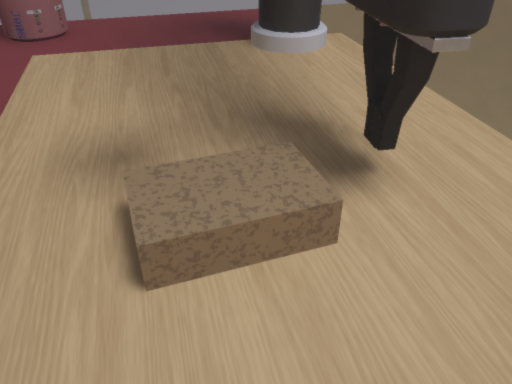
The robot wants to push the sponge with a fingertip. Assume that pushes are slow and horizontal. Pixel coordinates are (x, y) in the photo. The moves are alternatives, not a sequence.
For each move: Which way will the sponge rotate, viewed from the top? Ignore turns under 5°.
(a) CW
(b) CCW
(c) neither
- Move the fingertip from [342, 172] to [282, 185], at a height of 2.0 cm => c
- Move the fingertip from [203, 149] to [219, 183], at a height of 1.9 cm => c
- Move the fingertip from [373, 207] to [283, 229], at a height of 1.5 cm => a
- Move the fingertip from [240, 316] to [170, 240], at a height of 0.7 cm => a
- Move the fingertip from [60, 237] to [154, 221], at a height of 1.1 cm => c
